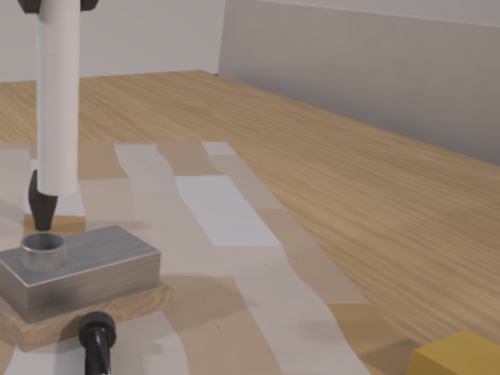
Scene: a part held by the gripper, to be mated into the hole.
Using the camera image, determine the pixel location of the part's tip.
(57, 188)
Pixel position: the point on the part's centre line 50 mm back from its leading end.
(57, 84)
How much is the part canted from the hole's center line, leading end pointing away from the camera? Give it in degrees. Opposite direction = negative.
0
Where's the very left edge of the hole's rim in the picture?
(22, 241)
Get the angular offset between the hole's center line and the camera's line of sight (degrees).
65°
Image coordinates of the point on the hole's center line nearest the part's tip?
(43, 181)
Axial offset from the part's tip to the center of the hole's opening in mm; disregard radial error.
33.2 mm
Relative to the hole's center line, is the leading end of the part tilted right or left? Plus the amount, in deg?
0°
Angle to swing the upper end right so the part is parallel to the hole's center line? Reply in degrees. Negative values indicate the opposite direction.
0
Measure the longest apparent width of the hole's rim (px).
41 px
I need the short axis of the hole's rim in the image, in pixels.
17 px
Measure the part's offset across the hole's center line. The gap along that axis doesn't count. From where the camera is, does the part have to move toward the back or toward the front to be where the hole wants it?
back
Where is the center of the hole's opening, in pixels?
(43, 241)
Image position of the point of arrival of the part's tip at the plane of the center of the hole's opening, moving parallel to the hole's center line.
(56, 250)
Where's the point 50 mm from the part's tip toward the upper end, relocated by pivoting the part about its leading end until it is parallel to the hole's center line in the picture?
(57, 84)
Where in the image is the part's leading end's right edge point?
(76, 188)
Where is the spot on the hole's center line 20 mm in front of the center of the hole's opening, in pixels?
(43, 205)
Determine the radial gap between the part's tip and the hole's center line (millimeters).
12.8 mm
